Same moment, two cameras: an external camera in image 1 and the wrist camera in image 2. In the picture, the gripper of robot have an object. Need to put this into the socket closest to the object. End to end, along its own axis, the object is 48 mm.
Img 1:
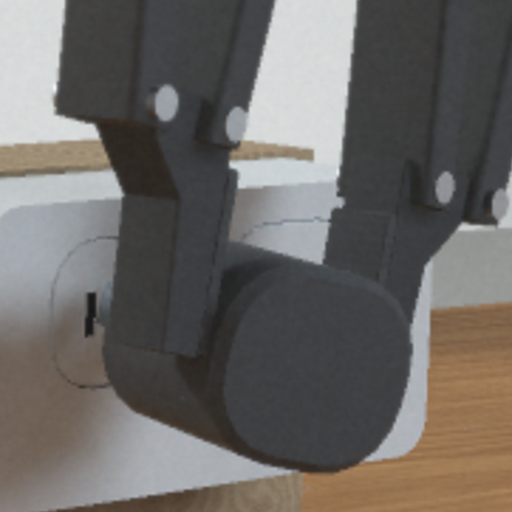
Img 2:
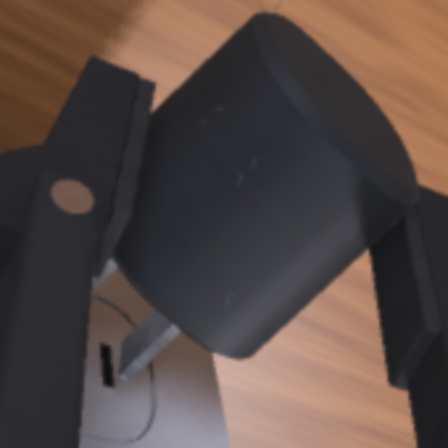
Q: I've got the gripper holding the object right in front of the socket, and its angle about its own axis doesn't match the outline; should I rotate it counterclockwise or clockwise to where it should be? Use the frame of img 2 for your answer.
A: Rotate it 14° counterclockwise.

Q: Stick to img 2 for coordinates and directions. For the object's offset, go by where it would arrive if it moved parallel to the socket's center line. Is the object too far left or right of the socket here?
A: right

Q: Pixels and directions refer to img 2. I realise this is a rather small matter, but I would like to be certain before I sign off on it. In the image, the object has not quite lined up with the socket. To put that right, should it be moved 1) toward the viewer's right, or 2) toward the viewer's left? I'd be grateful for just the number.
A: 2

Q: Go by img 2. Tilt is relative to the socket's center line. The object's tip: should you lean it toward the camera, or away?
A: away

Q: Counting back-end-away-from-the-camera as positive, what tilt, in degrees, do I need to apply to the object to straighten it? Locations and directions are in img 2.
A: -7 degrees

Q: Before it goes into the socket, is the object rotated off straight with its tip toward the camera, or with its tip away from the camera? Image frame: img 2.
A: It's rotated with its tip toward the camera.

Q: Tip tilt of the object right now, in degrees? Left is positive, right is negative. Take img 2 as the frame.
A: +10°

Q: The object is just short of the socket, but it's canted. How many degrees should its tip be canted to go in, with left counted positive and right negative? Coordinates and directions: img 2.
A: -10°

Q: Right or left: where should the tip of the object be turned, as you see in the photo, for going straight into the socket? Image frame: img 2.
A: right
